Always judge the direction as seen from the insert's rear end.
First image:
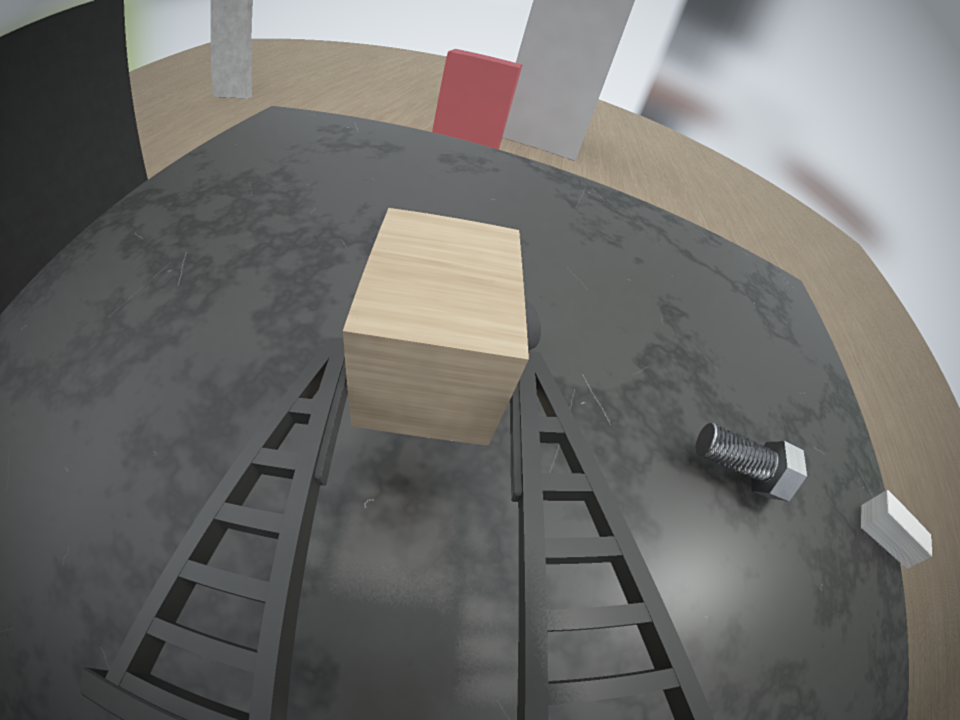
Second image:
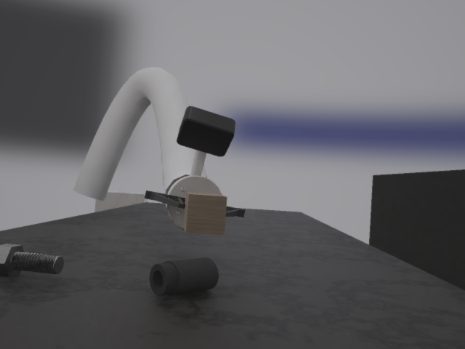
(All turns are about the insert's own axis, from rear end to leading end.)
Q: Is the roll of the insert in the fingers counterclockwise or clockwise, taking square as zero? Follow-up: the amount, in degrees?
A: Clockwise, 7 degrees
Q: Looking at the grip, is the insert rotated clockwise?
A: Yes
